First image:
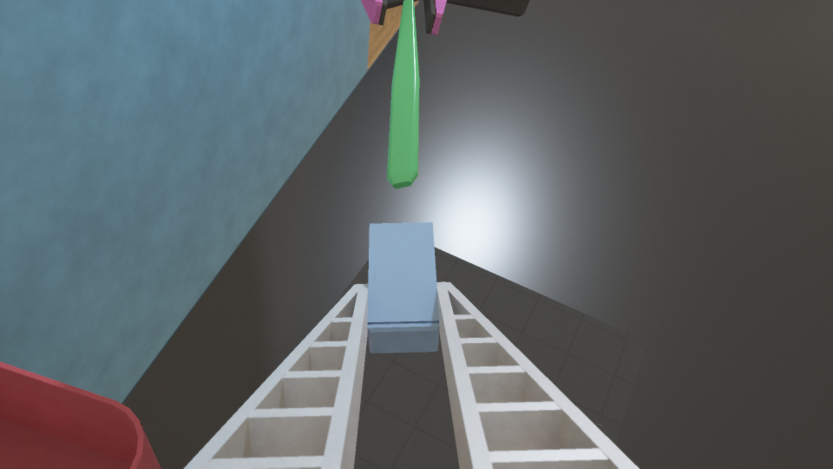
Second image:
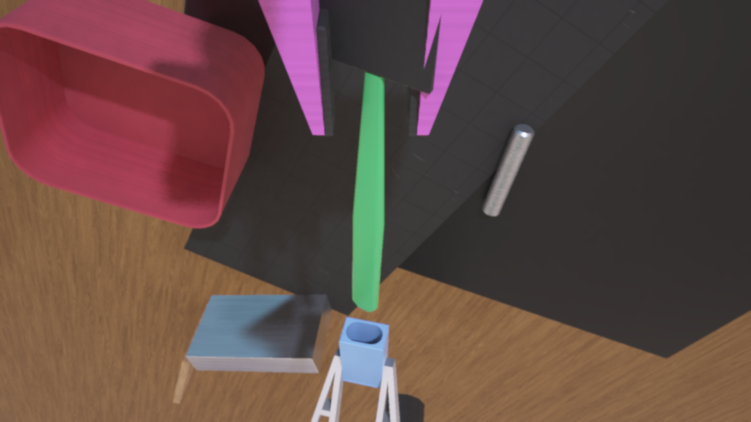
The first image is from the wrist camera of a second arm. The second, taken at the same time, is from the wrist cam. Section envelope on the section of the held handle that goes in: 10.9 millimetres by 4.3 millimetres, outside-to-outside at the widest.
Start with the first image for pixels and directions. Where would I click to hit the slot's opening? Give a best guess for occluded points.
(401, 235)
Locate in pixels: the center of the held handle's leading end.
(402, 185)
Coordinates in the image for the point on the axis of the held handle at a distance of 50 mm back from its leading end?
(405, 88)
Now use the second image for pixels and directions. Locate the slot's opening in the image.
(364, 332)
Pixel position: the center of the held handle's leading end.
(364, 306)
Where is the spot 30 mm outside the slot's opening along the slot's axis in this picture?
(363, 293)
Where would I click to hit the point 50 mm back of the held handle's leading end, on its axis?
(368, 229)
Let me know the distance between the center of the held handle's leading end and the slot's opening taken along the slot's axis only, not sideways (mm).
21.8 mm
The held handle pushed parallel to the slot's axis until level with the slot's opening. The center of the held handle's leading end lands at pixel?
(365, 334)
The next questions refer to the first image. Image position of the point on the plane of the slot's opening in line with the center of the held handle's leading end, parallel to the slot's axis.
(403, 234)
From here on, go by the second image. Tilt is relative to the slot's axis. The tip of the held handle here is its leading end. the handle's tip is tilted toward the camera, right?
no
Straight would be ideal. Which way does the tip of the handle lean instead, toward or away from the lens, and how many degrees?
Away from the lens, 3°
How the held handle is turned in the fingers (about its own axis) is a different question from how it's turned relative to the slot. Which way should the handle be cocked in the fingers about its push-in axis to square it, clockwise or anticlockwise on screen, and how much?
anticlockwise, 30°
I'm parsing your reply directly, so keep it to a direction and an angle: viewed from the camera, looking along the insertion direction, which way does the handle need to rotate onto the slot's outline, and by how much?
counterclockwise 17°
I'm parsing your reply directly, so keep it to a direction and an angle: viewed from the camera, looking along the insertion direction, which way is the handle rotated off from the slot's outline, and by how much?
clockwise 17°
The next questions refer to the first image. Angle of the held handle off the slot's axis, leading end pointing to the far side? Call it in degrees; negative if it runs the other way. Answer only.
2
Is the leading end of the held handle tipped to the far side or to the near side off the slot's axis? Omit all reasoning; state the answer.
Far side
